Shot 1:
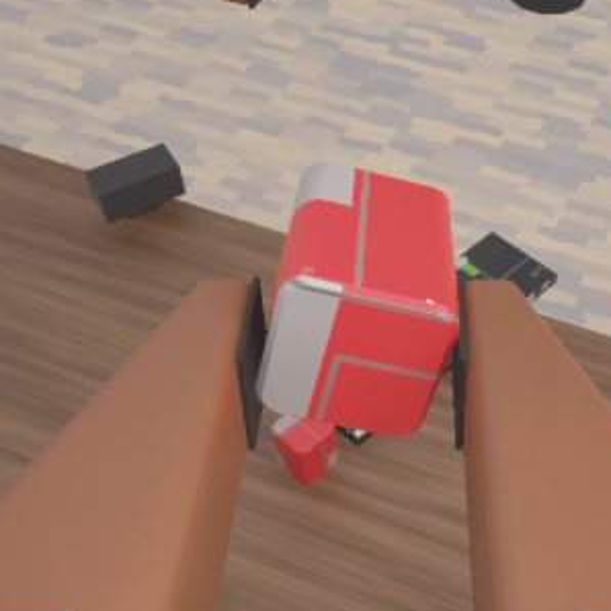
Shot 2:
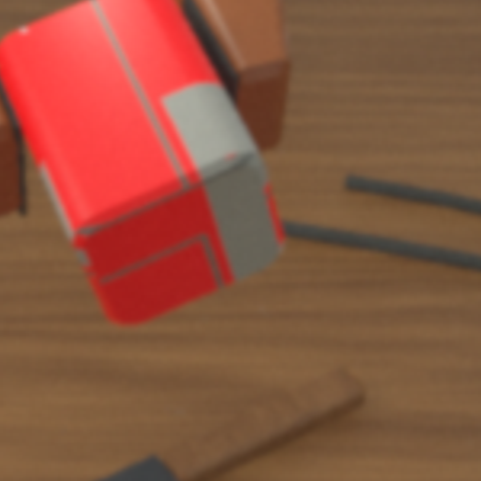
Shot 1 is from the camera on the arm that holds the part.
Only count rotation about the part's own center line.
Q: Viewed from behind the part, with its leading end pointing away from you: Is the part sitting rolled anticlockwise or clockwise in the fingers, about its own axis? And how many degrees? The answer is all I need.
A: 16° clockwise

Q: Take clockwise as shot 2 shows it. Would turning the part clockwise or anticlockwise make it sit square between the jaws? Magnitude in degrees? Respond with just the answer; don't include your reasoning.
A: 16° clockwise
